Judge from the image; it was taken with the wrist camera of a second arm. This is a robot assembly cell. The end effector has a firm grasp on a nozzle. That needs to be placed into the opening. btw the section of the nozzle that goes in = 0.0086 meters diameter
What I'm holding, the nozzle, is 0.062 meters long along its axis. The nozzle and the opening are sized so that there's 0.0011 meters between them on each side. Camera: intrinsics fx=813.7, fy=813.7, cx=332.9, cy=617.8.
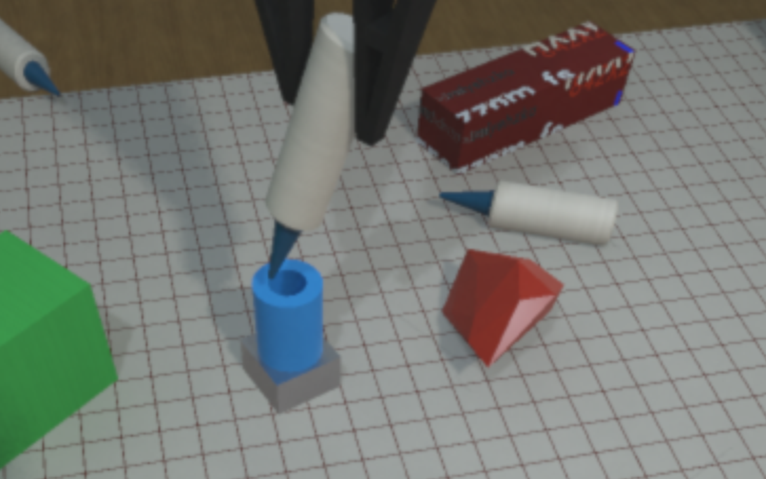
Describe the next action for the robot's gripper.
Tilt the nozzle's back end 19.9° left and 2.6° toward the camera, pivoting on its leading end. Shift the nozzle 4.5 mm right and 5.0 mm away from the camera. Then guide it straight in.

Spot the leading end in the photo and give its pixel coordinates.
(270,277)

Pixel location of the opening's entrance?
(287,282)

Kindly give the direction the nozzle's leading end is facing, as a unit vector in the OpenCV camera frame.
[-0.35, 0.51, 0.79]

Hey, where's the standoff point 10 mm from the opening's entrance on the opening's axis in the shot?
(286,251)

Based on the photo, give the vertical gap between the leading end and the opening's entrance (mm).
5.9 mm

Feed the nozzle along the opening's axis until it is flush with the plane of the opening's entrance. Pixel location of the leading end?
(271,295)

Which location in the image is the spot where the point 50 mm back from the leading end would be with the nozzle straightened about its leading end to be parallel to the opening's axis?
(258,82)
